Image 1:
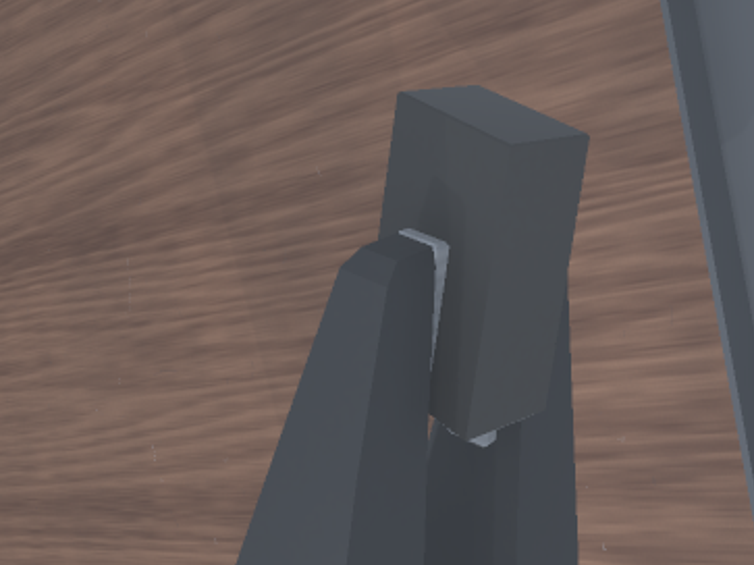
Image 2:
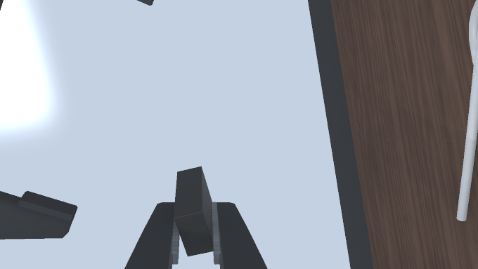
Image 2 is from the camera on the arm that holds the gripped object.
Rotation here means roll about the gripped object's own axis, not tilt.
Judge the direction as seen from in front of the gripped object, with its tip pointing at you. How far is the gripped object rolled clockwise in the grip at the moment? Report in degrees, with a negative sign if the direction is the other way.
15
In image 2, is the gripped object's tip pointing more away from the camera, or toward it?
Away
